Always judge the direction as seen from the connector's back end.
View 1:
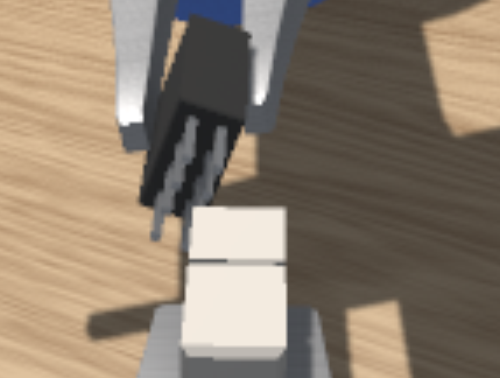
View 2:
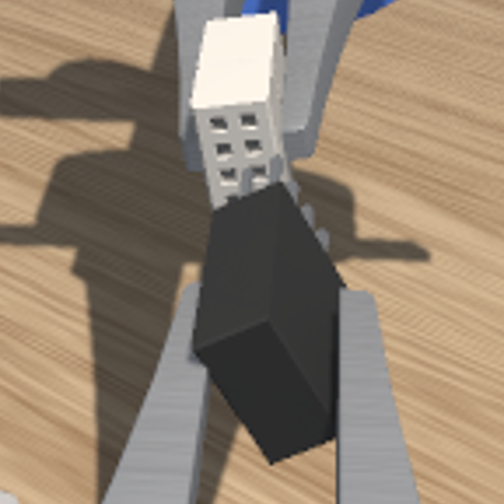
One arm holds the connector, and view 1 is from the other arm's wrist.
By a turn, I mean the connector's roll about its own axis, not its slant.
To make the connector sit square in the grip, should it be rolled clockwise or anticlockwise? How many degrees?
30° clockwise
